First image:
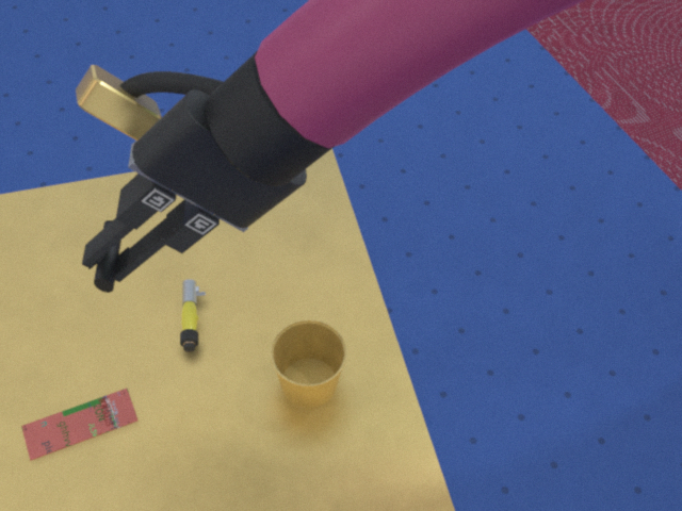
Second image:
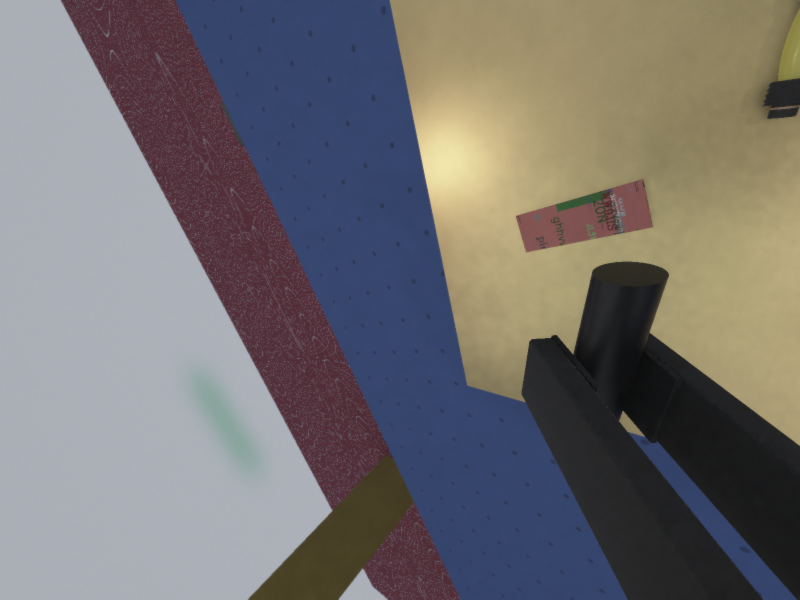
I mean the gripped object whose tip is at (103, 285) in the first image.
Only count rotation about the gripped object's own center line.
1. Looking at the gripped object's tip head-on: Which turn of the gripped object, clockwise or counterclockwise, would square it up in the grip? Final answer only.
counterclockwise

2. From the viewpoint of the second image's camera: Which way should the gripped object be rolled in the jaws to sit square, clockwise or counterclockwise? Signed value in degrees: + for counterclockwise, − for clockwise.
-24

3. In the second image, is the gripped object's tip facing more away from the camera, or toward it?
away
